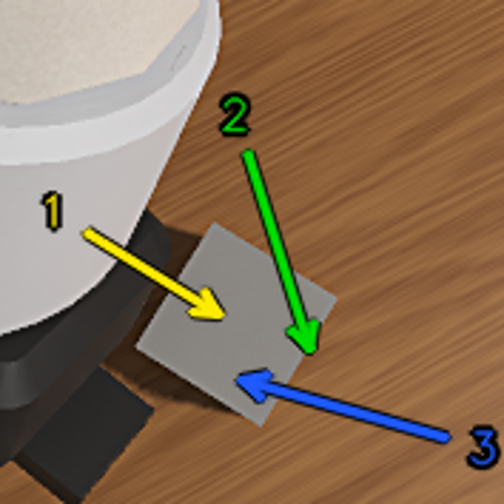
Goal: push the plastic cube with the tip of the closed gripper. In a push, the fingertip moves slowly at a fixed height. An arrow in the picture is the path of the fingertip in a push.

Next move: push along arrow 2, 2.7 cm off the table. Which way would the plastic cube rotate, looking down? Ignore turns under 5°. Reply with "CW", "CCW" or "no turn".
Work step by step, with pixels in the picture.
The push goes from (248, 154) to (309, 348).
In the picture, it goes mostly down.
The center of mass is at (238, 325).
The push's line passes right of the center of mass.
Pushing down, right of the center of mass, turns it clockwise.
Answer: CW
